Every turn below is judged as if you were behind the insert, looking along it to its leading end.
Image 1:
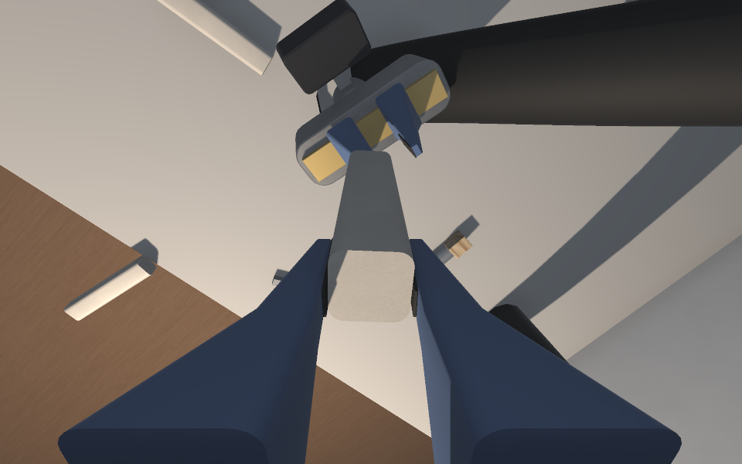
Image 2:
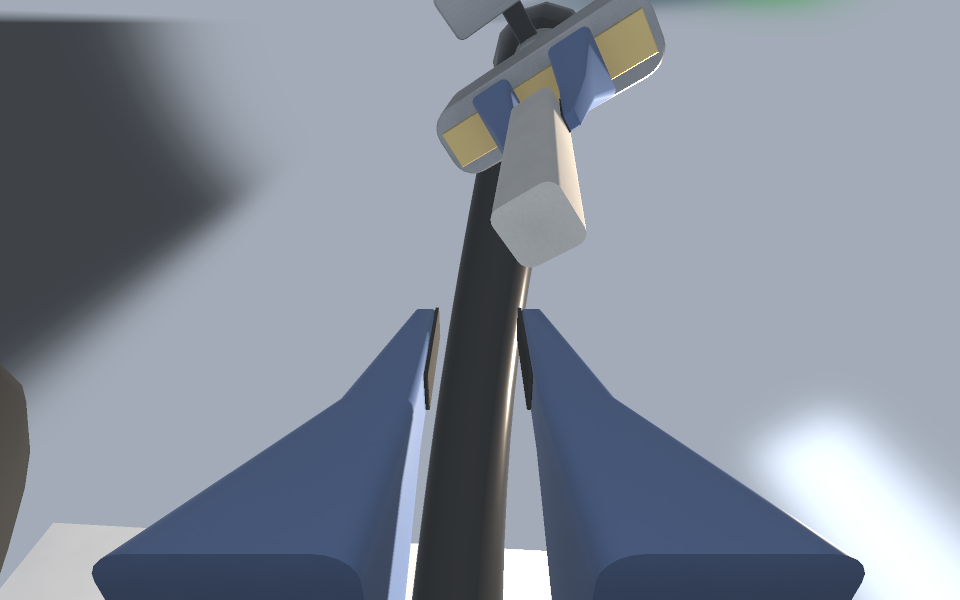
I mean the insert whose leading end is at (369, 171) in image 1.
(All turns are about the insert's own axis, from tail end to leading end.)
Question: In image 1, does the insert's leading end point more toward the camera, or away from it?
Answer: Away
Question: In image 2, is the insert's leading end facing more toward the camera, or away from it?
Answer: Toward
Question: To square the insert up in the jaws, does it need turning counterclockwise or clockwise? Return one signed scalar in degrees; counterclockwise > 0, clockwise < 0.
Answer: 2.5
